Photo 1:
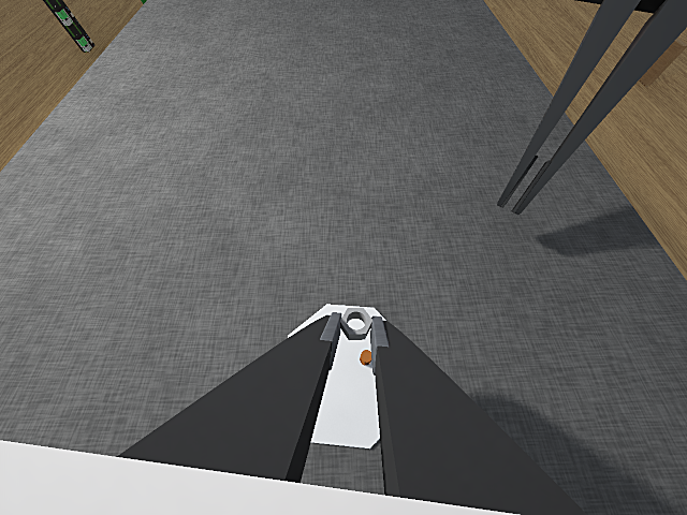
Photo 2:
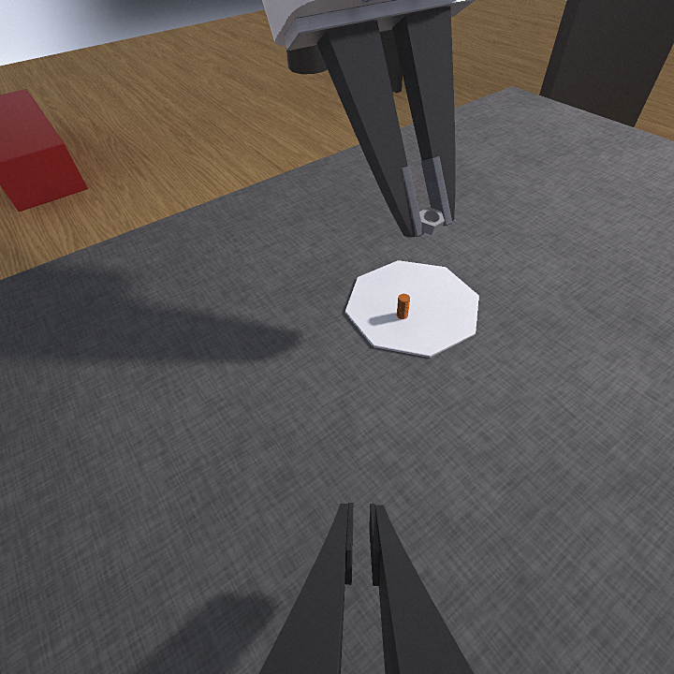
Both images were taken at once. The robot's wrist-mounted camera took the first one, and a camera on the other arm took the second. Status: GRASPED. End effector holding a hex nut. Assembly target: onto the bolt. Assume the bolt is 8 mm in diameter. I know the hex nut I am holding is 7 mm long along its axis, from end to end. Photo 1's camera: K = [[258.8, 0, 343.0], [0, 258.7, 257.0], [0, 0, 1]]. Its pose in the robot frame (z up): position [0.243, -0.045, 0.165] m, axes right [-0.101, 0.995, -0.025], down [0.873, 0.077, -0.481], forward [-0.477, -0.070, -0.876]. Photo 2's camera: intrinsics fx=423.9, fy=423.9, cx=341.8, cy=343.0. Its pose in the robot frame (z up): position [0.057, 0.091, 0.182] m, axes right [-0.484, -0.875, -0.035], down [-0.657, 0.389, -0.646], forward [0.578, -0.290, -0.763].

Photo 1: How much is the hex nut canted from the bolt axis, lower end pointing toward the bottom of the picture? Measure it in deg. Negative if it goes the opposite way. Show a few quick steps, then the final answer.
Lower end at x=355, y=327
10 mm back along its center line: x=356, y=317
If it were straight, that would be at x=356, y=321
The difference has a component of 4.3 px toward the top of the picture
At about 2.26 px/mm, that's 4.3 / 2.26 = 1.9 mm
Its rear end leans asin(1.9 / 10) = 11° that way, so its lower end points toward the bottom of the picture
Answer: +11
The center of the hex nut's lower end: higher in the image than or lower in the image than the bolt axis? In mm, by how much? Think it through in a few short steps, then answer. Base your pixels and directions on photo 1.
Lower end at x=355, y=327, bolt at x=366, y=356
Gap along the axis ≈ 54.2 mm
Pushed straight on, it lands at x=354, y=347
Its miss has a component of 8.6 px toward the top of the picture
Scale that way ≈ 1.62 px/mm
Offset = 8.6 / 1.62 = 5.3 mm
Answer: Higher, 5.3 mm
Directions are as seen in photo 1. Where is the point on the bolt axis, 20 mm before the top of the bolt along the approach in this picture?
x=368, y=350
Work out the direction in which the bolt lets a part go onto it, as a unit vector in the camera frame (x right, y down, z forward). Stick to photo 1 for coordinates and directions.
[0.02, 0.48, 0.88]
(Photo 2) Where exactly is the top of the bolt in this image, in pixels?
x=404, y=297
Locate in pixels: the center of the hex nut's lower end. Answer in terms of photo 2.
x=428, y=225
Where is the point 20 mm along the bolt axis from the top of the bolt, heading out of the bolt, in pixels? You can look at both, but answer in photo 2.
x=406, y=273
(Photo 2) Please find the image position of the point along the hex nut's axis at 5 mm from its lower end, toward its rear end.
x=430, y=219
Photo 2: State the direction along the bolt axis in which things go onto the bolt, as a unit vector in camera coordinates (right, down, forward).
[0.03, 0.65, 0.76]
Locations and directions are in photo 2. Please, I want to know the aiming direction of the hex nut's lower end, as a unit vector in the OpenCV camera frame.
[-0.05, 0.50, 0.86]
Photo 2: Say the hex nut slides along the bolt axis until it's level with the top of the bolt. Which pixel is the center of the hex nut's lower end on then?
x=418, y=296
